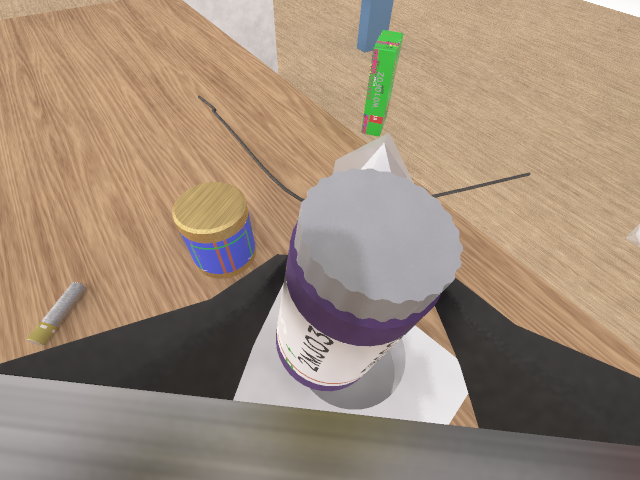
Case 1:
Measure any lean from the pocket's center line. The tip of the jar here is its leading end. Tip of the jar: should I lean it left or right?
Right.
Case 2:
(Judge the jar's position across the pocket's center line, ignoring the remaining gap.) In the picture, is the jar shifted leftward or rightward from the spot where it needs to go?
It's shifted leftward.
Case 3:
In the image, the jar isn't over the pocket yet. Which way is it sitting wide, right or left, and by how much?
Left, 14.8 mm
